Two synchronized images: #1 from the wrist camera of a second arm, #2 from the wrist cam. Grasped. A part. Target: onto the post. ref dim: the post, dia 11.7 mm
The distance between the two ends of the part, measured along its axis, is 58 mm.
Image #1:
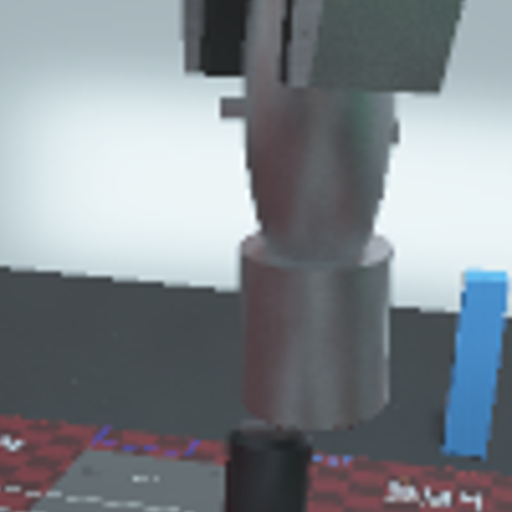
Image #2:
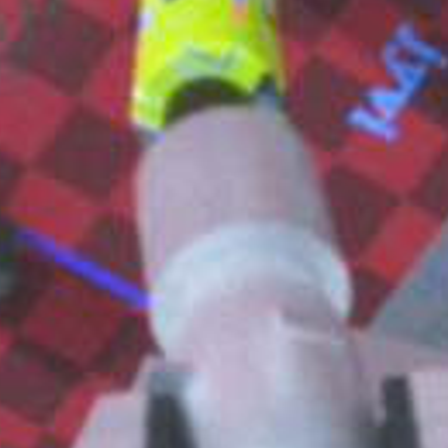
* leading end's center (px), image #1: (312, 399)
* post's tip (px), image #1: (271, 428)
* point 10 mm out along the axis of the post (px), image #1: (276, 357)
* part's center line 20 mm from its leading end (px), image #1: (315, 258)
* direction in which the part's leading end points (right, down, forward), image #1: [0.01, 0.90, 0.45]
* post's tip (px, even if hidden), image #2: (208, 205)
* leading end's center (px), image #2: (226, 183)
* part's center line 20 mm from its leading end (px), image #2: (248, 295)
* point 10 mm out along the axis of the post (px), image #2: (208, 248)
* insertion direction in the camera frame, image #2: [-0.07, -0.32, 0.95]
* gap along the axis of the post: 4.4 mm
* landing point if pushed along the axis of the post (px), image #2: (225, 165)
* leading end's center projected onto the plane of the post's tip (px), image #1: (309, 430)
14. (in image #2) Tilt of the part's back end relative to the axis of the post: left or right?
right
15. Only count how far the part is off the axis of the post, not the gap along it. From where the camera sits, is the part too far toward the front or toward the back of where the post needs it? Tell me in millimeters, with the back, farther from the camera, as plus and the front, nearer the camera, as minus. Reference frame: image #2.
-4.9 mm
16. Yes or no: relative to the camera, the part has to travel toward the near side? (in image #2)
No
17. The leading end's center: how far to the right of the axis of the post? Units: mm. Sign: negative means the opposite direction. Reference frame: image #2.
1.9
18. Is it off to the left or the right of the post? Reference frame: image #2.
right
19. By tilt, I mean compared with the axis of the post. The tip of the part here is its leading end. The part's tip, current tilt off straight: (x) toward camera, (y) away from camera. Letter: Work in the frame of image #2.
x
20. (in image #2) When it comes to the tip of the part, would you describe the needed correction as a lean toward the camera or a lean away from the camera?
Away
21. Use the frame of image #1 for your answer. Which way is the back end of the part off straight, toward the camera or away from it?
Toward the camera, by 8.7°.
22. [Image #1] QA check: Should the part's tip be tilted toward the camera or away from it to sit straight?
The tip should be tilted 8.7° toward the camera.
